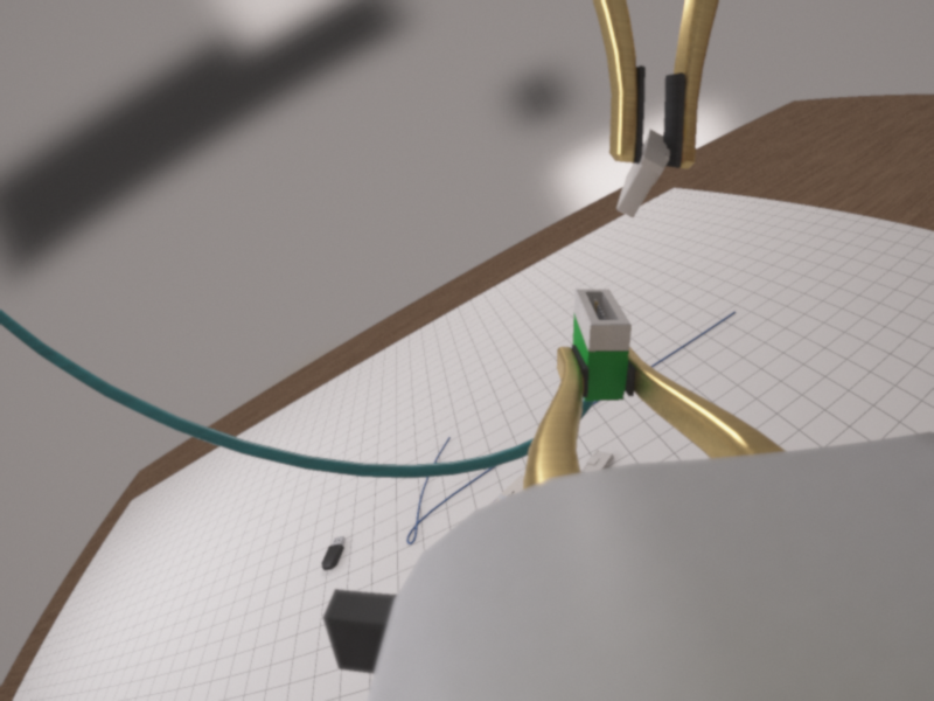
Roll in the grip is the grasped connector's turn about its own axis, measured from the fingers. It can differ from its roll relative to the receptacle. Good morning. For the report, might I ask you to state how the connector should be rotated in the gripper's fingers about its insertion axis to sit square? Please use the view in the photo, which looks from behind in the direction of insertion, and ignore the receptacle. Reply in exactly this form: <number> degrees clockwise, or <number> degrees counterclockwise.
28 degrees counterclockwise

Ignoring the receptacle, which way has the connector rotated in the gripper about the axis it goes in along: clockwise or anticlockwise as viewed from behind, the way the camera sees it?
clockwise

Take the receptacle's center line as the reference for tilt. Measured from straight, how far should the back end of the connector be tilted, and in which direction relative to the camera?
20°, away from the camera

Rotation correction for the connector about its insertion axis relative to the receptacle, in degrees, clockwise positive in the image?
-16

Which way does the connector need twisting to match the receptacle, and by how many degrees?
Counterclockwise, 16°

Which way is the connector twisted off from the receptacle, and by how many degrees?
Clockwise, 16°

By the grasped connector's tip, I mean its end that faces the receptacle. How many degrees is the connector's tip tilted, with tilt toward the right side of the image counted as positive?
-24°

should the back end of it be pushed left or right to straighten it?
left

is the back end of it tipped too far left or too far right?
right

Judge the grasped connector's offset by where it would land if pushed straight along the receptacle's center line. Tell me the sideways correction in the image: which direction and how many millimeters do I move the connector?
Left, 6.7 mm
